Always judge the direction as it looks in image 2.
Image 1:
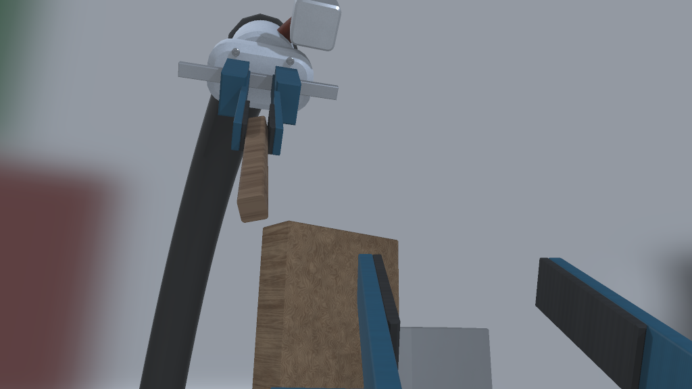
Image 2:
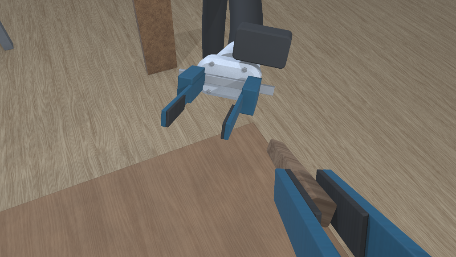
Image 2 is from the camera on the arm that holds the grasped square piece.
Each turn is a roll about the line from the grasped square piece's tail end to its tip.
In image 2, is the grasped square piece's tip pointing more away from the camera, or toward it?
away
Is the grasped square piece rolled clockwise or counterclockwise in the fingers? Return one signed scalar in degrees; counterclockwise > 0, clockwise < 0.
-17
